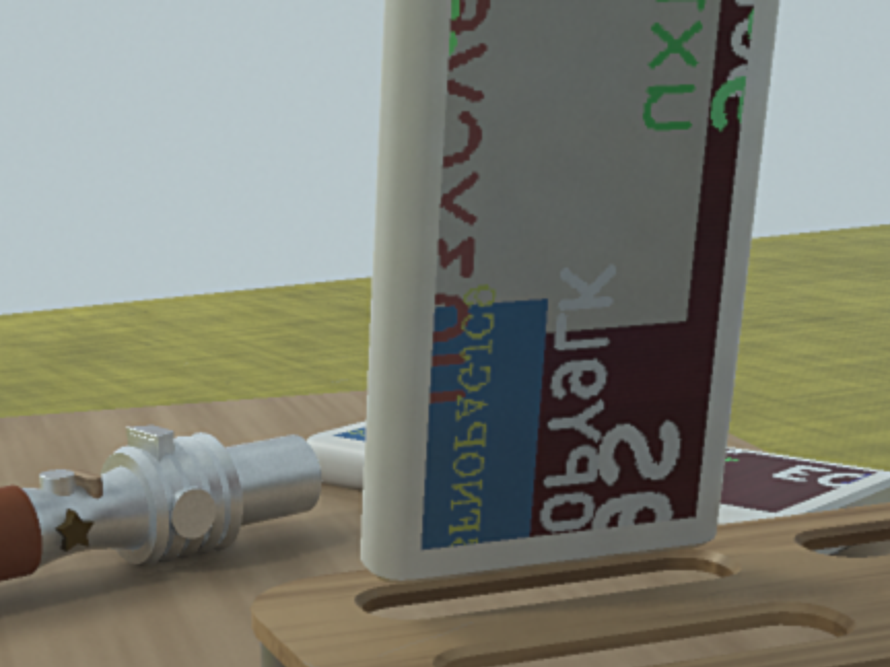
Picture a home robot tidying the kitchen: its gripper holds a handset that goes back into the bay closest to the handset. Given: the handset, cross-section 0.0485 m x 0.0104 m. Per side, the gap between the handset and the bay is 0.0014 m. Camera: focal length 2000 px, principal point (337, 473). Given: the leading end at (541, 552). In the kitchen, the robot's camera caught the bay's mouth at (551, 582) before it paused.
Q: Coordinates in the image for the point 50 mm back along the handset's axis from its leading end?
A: (572, 172)
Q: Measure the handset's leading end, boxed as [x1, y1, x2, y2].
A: [370, 524, 703, 582]
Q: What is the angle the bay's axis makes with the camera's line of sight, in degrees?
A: 73.1°
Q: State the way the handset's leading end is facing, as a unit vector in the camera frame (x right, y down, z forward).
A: [-0.03, 0.92, 0.39]
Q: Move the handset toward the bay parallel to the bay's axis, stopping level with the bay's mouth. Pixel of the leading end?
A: (541, 590)
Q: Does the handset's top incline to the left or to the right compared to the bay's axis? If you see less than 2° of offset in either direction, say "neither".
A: right
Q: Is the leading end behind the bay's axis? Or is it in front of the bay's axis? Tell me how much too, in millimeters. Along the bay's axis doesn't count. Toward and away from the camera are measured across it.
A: in front, 3.5 mm
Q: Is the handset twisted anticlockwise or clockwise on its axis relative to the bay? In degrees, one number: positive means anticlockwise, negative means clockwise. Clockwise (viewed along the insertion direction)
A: 0.1
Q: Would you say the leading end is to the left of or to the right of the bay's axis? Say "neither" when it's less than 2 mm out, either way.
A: neither
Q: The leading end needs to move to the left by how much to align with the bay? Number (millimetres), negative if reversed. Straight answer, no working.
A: -1.3
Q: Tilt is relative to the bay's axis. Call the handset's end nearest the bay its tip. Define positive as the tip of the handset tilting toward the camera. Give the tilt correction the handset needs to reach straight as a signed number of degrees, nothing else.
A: 8.8
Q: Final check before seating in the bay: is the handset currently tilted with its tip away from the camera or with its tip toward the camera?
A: It is tilted with its tip 8.8° away from the camera.
